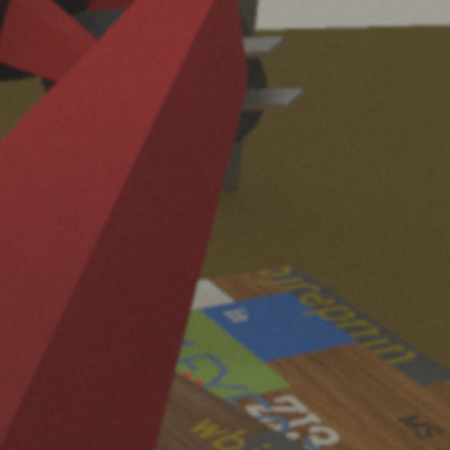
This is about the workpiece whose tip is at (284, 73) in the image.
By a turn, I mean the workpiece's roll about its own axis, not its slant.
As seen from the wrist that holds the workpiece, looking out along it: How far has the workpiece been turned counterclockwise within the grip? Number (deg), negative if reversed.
-24

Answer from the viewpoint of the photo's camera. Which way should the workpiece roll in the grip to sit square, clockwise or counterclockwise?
Clockwise
